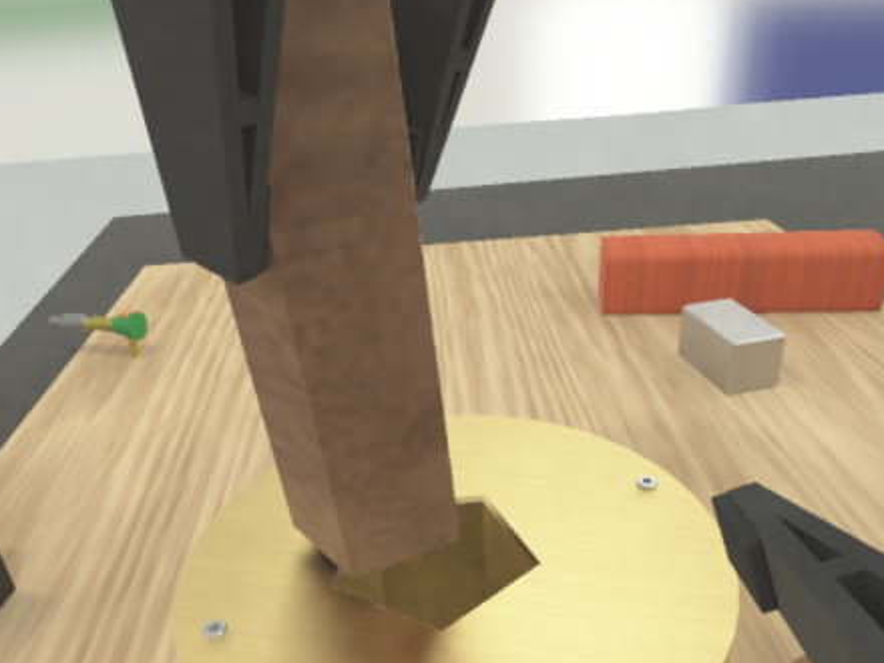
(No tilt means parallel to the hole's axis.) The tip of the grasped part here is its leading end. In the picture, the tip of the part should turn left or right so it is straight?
left
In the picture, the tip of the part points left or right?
right
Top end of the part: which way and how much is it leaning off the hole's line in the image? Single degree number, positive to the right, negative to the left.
-3.3°
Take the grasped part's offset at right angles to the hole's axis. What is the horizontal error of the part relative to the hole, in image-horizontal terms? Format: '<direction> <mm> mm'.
left 10 mm
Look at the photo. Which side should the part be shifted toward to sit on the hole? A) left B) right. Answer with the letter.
B
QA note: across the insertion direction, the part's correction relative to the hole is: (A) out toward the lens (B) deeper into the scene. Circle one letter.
A
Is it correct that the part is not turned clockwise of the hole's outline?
No
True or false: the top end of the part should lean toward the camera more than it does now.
False
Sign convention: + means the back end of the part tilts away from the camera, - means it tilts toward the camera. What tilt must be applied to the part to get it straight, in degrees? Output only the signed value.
+2.0
